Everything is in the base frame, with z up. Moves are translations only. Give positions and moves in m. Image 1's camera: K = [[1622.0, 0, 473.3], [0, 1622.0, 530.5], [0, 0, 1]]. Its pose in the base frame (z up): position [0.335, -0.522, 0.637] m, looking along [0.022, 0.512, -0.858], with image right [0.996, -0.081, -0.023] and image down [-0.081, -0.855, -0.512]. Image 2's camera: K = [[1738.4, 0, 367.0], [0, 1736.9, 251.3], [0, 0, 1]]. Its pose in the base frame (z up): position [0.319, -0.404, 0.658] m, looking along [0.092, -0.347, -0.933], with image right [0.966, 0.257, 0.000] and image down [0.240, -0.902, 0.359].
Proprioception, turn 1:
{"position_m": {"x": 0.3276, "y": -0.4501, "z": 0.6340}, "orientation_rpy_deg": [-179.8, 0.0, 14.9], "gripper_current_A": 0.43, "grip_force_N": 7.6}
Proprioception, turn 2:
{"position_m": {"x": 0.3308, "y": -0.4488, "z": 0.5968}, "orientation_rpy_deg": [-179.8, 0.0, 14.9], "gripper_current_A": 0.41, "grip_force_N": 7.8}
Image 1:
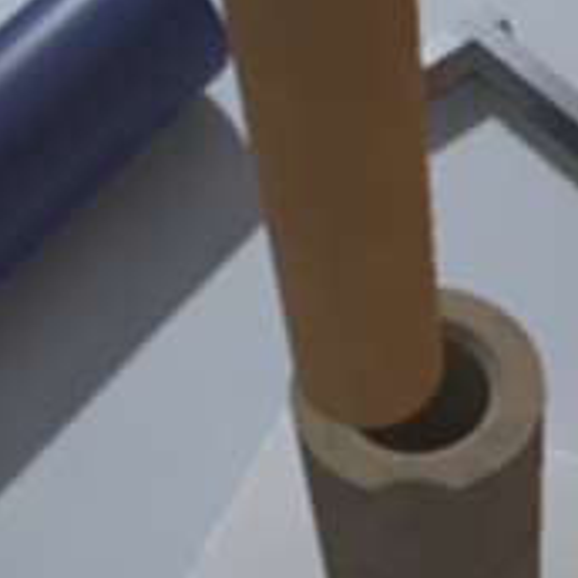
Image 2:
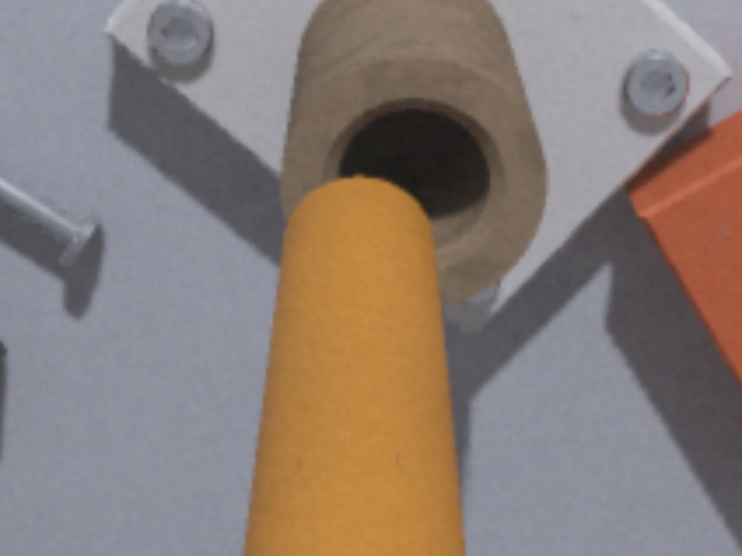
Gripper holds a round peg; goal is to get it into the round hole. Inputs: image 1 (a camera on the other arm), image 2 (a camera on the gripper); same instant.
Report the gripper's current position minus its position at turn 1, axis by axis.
{"x": 0.0032, "y": 0.0013, "z": -0.0372}

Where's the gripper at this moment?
{"x": 0.3308, "y": -0.4488, "z": 0.5968}

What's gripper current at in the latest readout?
0.41 A
